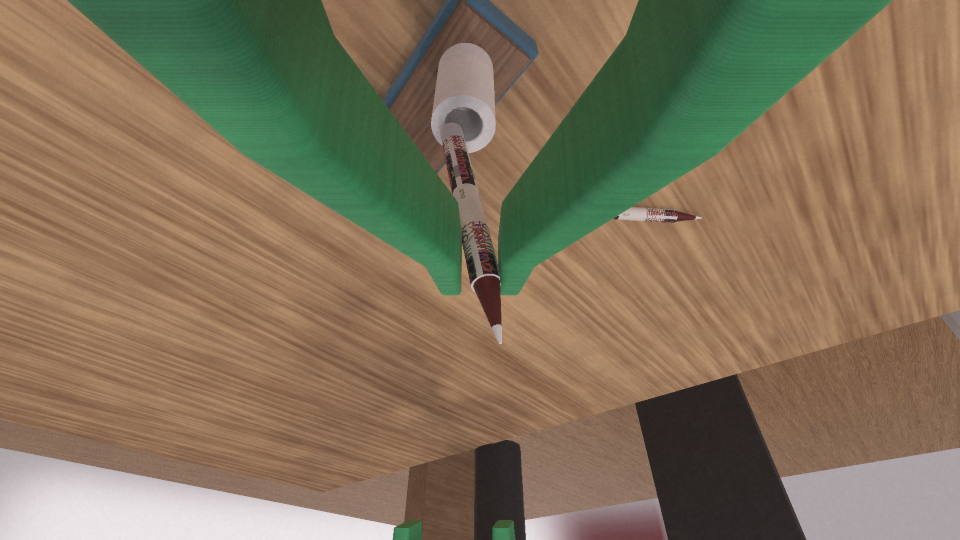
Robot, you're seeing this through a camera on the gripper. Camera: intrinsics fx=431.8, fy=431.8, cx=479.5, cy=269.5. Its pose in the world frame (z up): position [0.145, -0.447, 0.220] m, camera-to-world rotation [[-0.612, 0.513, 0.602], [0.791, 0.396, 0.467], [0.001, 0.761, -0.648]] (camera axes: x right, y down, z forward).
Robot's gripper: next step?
Swing the held pen's tail end 9.8 degrees to the left, pivoting on its leading end. Move the held pen 4.7 mm to the right. Then push it straight in.
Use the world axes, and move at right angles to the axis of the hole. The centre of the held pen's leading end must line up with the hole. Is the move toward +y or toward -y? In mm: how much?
3.4 mm +y
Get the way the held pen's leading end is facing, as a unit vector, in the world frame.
[0.10, -0.14, -0.99]
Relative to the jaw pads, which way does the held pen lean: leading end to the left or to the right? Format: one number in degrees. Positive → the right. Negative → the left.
-9.9
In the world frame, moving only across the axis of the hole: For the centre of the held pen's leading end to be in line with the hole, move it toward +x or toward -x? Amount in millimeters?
3.6 mm -x
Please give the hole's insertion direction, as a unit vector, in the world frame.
[0.00, 0.00, -1.00]
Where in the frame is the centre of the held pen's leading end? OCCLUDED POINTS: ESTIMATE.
(451, 131)
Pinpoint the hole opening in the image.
(463, 125)
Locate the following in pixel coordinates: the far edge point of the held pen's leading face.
(450, 139)
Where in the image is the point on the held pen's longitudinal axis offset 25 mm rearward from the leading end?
(460, 170)
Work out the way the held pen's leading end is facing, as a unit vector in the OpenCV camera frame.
[-0.17, -0.75, 0.63]
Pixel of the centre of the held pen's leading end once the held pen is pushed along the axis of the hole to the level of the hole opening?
(451, 127)
